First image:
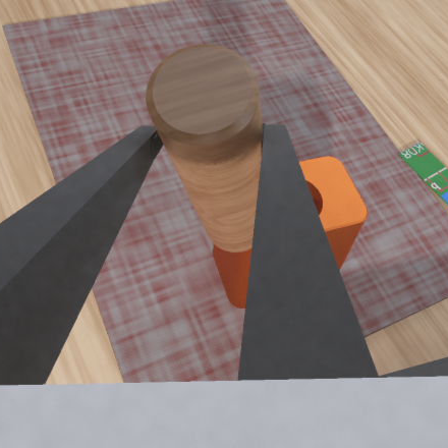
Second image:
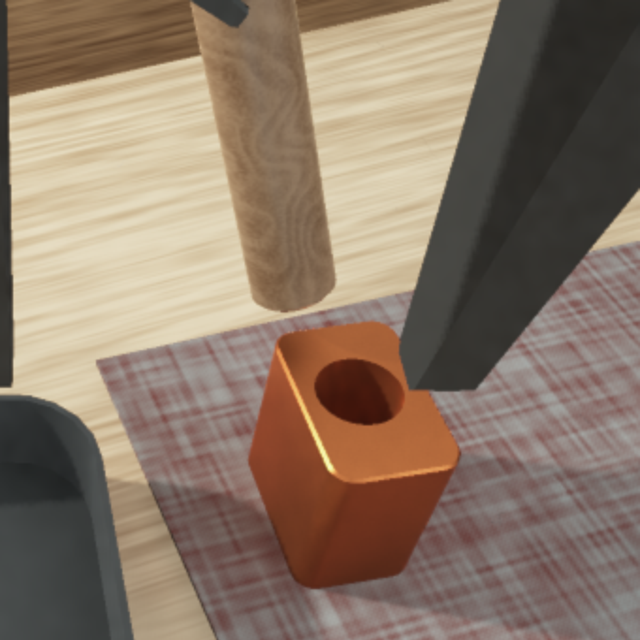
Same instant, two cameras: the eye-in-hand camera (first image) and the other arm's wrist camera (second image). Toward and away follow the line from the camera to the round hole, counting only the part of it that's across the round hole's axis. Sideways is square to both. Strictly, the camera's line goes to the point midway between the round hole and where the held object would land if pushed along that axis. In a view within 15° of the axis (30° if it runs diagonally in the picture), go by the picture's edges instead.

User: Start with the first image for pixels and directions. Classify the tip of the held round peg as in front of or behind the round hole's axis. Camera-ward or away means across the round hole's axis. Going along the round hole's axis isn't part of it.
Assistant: In front
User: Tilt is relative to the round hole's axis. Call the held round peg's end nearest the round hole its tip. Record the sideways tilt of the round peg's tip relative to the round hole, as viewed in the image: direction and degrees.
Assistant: Right, 5°
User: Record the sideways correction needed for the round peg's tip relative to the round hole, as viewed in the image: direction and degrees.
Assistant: Left, 5°
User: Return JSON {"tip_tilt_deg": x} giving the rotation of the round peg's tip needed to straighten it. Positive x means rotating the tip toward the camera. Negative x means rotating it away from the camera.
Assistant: {"tip_tilt_deg": 21}
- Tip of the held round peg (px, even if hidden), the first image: x=237, y=221
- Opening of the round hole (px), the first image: x=294, y=199
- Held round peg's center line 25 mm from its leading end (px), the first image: x=232, y=204
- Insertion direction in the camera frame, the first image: [-0.19, 0.65, 0.74]
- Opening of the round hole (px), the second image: x=359, y=391
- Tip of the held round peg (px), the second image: x=294, y=291
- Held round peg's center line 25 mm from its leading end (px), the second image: x=282, y=223
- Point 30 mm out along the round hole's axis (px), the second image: x=383, y=322
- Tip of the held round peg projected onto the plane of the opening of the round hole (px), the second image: x=287, y=320
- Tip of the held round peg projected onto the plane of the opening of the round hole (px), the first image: x=233, y=237
